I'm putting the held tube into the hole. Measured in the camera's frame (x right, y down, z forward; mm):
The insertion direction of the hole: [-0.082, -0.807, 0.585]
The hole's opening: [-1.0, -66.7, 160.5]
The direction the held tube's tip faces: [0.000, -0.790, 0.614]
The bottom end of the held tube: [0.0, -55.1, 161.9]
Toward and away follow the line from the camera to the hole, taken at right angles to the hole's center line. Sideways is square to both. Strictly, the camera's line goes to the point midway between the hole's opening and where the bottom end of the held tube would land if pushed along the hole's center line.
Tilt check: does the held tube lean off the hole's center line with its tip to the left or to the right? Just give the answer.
right
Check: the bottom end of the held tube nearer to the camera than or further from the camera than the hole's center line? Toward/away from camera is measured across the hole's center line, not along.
further
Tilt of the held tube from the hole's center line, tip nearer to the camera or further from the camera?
further
